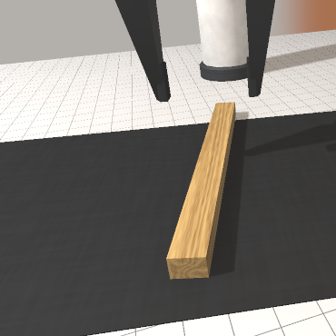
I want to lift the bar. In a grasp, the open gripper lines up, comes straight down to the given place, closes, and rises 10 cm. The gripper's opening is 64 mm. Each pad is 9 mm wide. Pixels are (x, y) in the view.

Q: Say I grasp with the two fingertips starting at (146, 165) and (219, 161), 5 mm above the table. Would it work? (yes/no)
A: no
